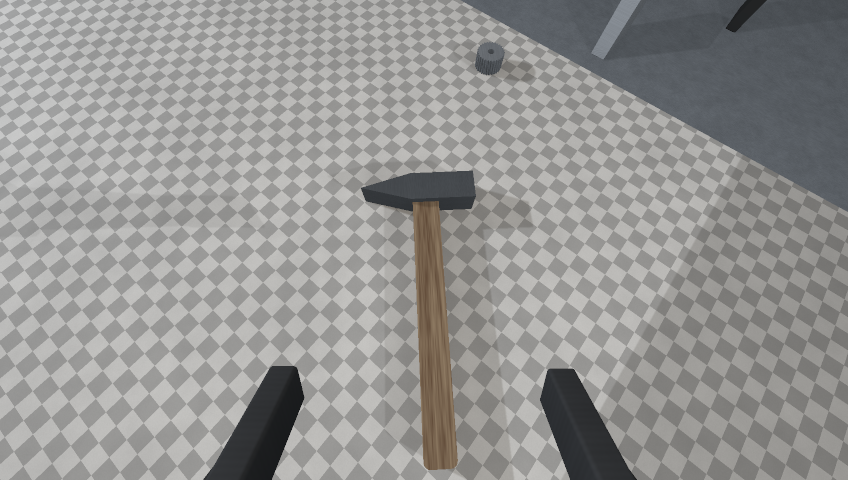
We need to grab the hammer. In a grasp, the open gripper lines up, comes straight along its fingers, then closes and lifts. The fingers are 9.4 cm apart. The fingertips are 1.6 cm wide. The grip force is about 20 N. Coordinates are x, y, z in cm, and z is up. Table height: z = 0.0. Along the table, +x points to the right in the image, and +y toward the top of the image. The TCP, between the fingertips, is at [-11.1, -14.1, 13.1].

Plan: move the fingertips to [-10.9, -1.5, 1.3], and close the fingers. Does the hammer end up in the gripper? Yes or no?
Yes
